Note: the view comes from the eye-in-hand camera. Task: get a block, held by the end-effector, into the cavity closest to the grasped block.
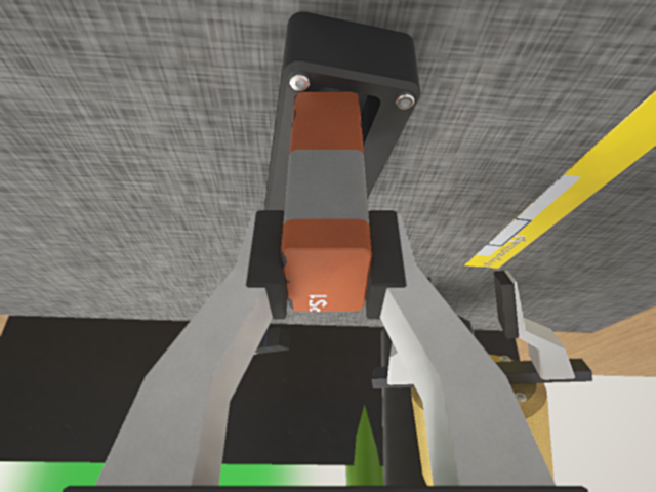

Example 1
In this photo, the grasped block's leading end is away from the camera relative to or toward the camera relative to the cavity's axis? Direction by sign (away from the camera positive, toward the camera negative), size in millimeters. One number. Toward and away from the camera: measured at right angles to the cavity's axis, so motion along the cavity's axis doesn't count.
-2.5
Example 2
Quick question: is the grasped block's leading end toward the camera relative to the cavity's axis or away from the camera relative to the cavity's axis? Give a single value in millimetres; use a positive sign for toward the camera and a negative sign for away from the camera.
2.5
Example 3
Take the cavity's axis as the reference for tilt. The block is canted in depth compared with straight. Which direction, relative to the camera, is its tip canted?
Away from the camera
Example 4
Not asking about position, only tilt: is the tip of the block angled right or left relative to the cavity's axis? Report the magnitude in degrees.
1 degree left
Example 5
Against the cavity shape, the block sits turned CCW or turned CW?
CCW
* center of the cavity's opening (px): [340, 125]
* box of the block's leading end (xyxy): [294, 92, 358, 162]
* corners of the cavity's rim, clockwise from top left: [318, 86], [383, 97], [358, 158], [303, 149]
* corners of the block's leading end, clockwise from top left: [294, 92], [358, 92], [353, 162], [300, 162]
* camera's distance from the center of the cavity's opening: 15.1 cm
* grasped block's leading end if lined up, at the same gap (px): [340, 135]
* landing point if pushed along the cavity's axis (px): [326, 120]
